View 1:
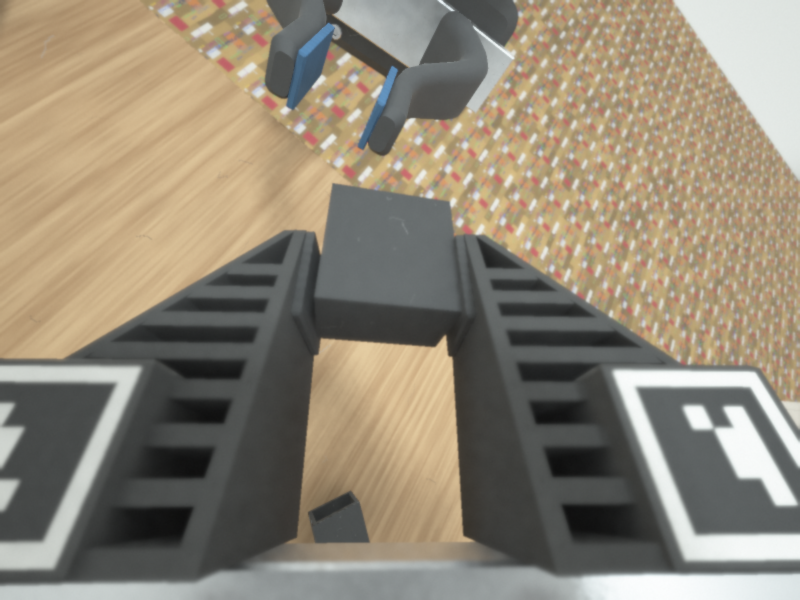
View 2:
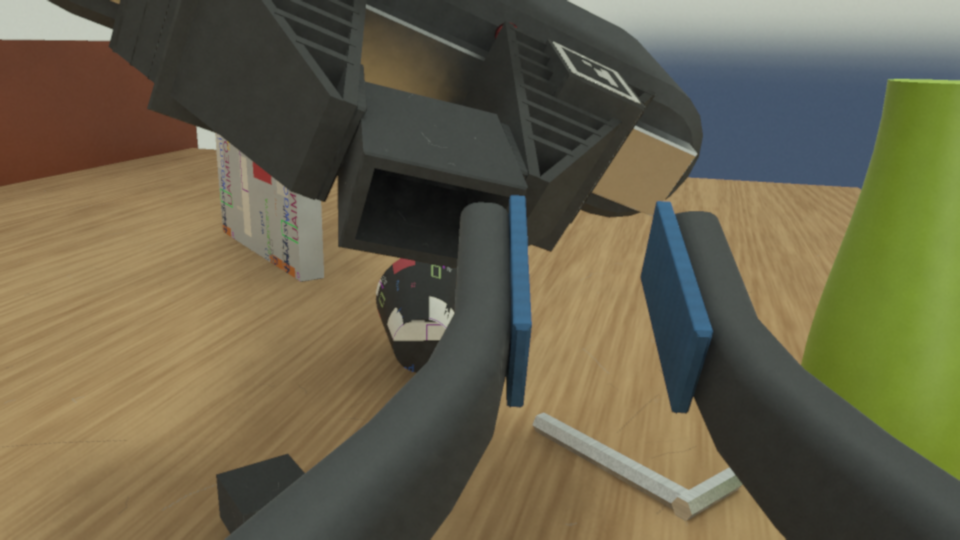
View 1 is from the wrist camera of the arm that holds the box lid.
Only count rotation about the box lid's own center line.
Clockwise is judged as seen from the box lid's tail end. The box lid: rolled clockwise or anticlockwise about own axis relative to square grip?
Clockwise
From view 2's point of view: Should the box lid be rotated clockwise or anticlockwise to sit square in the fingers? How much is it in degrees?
Clockwise, 9°
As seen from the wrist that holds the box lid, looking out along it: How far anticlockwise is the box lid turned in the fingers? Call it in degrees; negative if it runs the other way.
-9
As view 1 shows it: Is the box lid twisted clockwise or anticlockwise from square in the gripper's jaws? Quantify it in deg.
Clockwise, 9°
